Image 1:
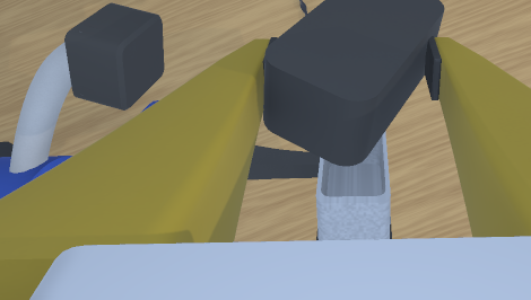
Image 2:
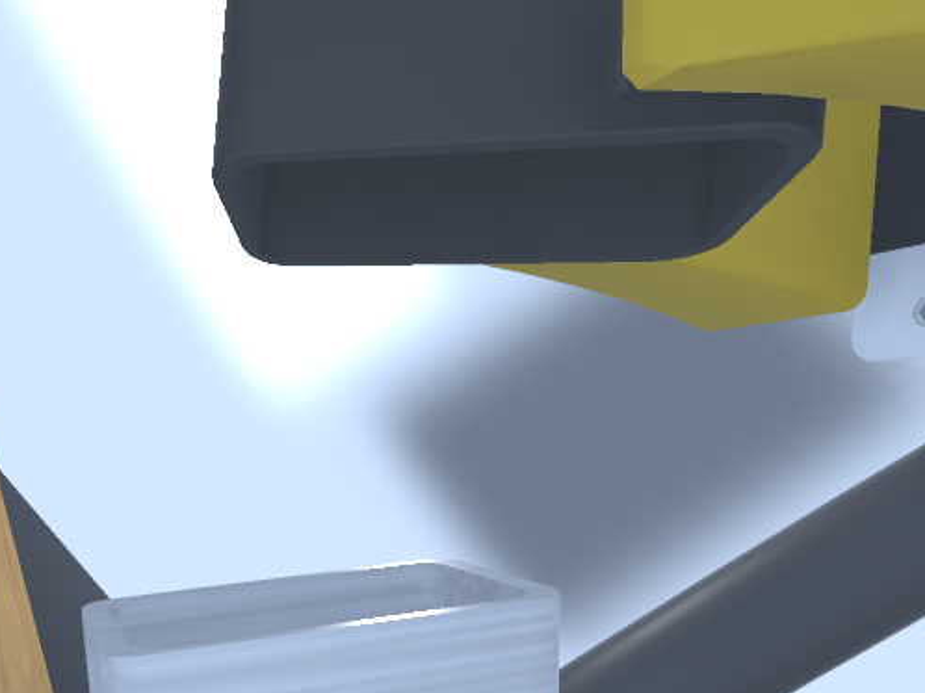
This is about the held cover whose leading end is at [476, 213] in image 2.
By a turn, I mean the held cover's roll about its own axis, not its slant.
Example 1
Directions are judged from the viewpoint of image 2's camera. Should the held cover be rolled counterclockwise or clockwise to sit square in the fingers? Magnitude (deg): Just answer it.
clockwise, 29°
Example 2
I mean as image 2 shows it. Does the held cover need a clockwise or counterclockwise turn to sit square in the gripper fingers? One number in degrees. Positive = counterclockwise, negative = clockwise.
-29
